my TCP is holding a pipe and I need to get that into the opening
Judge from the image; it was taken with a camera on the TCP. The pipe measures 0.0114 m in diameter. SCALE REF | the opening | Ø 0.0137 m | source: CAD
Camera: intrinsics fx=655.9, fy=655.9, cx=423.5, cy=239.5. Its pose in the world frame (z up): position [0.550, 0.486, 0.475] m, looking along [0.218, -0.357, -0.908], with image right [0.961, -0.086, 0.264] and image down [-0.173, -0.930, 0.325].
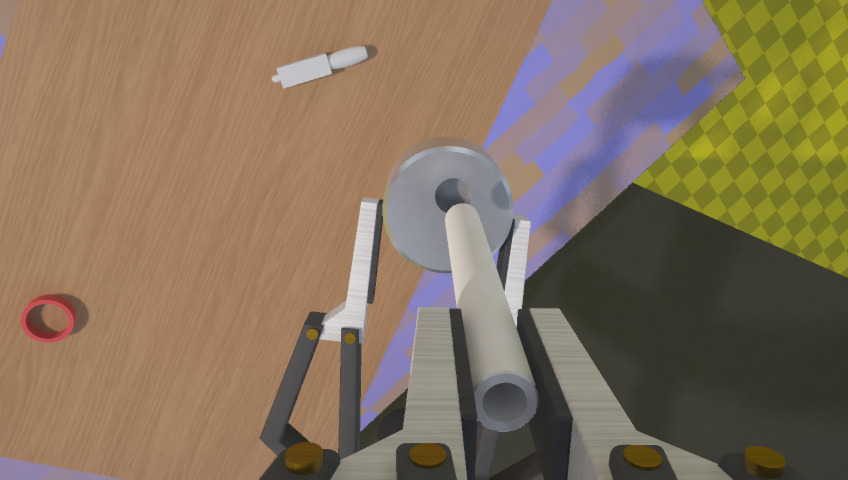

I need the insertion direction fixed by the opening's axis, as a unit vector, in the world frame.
[0.25, -0.07, -0.96]
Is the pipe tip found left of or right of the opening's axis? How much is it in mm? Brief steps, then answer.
Leading end at (462, 220), opening at (453, 196)
Gap along the axis ≈ 27.7 mm
Pushed straight in, it lands at (457, 200)
Its miss has a component of 4.3 px right
Scale that way ≈ 2.68 px/mm
Offset = 4.3 / 2.68 = 1.6 mm
=> Right, 1.6 mm
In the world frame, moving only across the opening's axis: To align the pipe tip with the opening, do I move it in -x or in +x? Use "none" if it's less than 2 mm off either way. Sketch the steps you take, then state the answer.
Move right ≈ -1.6 mm, along [0.96, -0.09, 0.26]
Move down in the image ≈ -1.6 mm, along [-0.10, -0.99, 0.05]
x: -1.6 × 0.96 + -1.6 × -0.1 = -1.4 mm
=> none
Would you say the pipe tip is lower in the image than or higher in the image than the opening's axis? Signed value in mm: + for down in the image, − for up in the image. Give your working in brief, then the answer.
Leading end at (462, 220), opening at (453, 196)
Gap along the axis ≈ 27.7 mm
Pushed straight in, it lands at (457, 200)
Its miss has a component of 4.3 px down in the image
Scale that way ≈ 2.62 px/mm
Offset = 4.3 / 2.62 = 1.6 mm
=> 1.6
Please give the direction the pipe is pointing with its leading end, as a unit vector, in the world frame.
[0.25, -0.07, -0.96]
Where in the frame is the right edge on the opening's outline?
(471, 196)
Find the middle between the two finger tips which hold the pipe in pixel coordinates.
(487, 340)
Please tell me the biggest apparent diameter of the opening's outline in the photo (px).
37 px
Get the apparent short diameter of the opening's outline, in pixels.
36 px
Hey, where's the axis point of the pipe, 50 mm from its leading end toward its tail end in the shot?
(473, 270)
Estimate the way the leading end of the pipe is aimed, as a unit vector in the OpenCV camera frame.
[-0.01, -0.29, 0.96]
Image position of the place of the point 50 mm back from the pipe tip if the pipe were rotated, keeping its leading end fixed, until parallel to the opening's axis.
(473, 270)
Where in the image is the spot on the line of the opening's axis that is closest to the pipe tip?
(457, 215)
